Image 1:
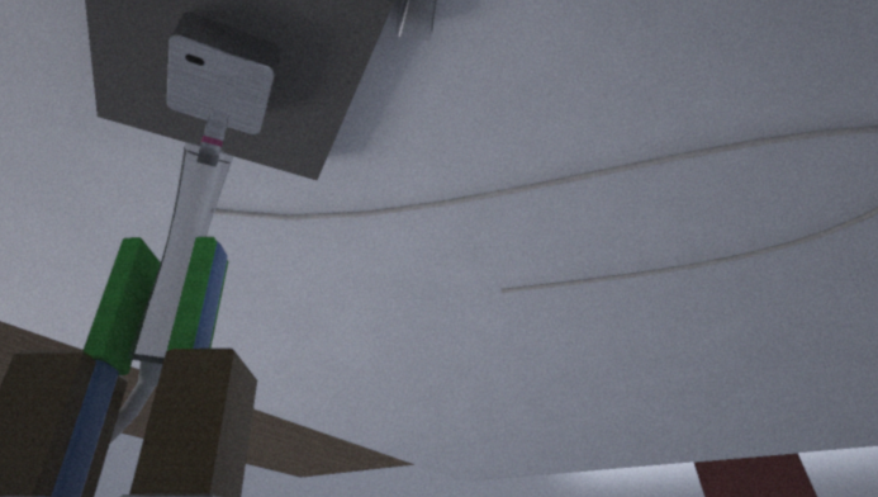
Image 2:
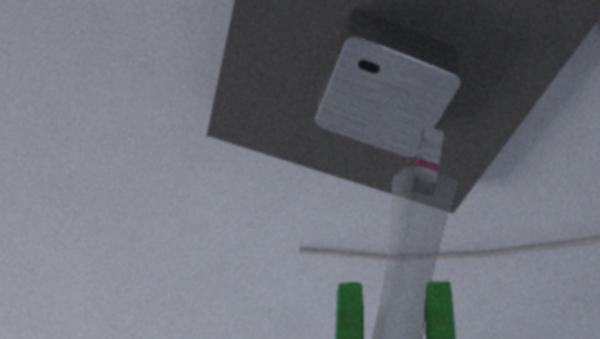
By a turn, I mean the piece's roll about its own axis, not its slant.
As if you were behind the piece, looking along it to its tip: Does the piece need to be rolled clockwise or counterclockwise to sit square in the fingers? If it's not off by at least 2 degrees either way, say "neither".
counterclockwise
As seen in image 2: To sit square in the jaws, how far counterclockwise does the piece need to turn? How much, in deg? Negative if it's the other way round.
20.5
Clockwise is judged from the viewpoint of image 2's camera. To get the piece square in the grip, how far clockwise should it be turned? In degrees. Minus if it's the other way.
-20.5
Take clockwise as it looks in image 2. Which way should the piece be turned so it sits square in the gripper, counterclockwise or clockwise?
counterclockwise
